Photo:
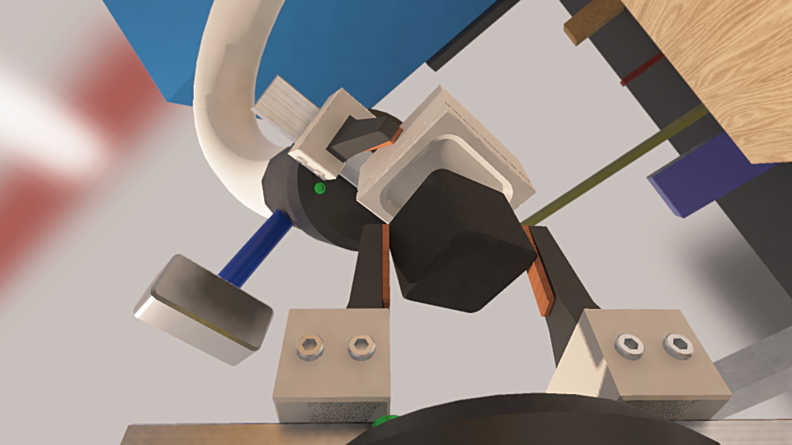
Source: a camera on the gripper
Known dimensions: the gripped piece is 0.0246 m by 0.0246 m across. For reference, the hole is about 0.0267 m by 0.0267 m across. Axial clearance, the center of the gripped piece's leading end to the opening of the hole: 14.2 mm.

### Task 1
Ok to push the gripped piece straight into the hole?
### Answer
Not yet. Tilt the gripped piece's back end 9° to the left and 16° toward the viewer, pivoting on its leading end. Roll it 10° clockwise, as seen from its back end. Shift the gripped piece 1.2 mm to the right and 3.7 mm away from the viewer. Then guide it straight in.
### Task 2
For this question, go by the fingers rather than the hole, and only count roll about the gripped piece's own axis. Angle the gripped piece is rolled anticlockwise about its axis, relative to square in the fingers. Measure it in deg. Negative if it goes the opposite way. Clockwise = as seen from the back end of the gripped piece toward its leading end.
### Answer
-32
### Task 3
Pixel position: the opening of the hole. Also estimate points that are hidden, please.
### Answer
[446, 196]
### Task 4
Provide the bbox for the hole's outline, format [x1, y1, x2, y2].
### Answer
[380, 135, 511, 249]
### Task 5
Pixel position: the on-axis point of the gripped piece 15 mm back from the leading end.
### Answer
[462, 257]
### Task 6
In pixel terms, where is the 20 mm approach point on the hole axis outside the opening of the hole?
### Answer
[453, 236]
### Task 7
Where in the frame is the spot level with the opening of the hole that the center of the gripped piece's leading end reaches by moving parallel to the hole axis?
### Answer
[439, 186]
